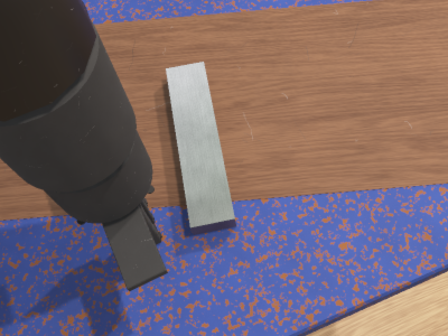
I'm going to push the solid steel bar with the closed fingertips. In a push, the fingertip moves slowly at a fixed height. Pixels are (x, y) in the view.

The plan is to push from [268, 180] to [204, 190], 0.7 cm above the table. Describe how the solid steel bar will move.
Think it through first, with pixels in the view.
In the view, it goes mostly left.
The center of mass is at [199, 142].
The push's line passes below the center of mass.
Pushing left, below the center of mass, turns it clockwise.
Answer: It slides, and turns clockwise by about 20° (seen from above).
